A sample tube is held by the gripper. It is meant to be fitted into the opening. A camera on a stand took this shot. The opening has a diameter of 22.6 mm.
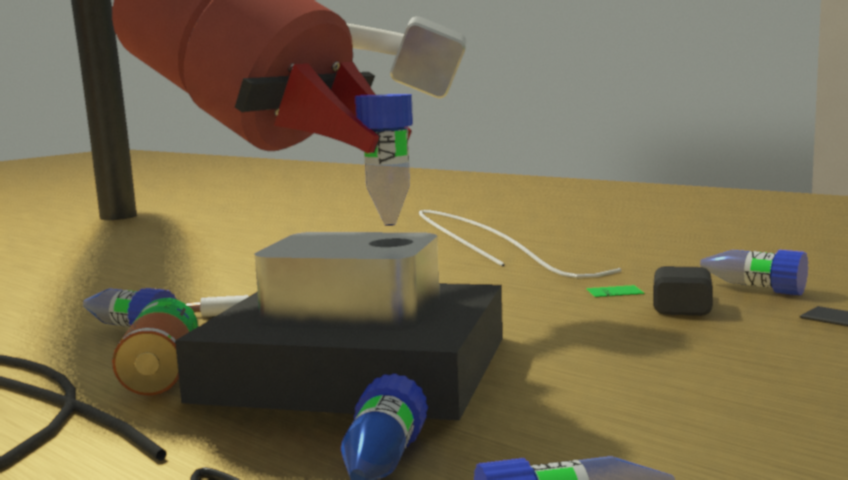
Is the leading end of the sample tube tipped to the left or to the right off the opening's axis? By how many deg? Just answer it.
0°

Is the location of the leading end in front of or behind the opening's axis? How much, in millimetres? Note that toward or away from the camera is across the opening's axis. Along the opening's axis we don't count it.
Can't tell exactly from this view: probably between 8 mm in front and 3 mm behind. A closer look or another angle would help.
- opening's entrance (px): (390, 242)
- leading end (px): (390, 225)
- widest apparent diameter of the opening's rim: 45 px
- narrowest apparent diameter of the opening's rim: 9 px
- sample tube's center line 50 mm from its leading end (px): (385, 124)
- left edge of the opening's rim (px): (368, 243)
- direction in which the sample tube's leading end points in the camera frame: [0.04, 0.98, 0.20]
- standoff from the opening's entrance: 9 mm
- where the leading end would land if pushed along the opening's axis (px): (390, 242)
